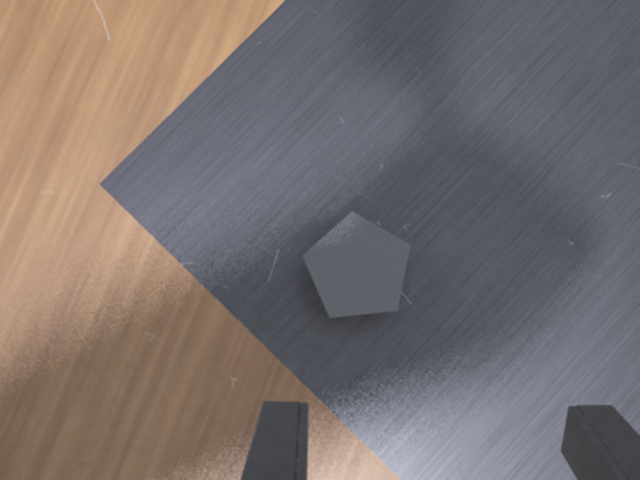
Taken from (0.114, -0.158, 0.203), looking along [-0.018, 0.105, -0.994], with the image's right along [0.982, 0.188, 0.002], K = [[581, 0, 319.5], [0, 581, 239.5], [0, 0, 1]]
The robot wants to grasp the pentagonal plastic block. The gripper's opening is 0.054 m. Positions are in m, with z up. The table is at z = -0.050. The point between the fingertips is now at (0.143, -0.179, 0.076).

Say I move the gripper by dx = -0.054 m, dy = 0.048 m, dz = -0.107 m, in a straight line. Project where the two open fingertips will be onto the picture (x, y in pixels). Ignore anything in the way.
(205, 225) and (339, 226)

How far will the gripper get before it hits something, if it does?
About 0.117 m

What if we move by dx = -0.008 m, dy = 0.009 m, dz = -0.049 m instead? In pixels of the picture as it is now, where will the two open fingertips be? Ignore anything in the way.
(290, 355) and (472, 357)

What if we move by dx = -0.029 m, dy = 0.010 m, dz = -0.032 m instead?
(212, 342) and (413, 344)

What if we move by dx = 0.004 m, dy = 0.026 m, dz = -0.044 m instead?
(342, 304) and (527, 306)

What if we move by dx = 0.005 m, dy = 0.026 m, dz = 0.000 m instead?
(353, 306) and (602, 309)

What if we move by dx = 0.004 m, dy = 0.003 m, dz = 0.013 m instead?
(329, 425) and (614, 428)

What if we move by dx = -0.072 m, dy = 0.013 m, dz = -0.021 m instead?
(39, 299) and (252, 301)
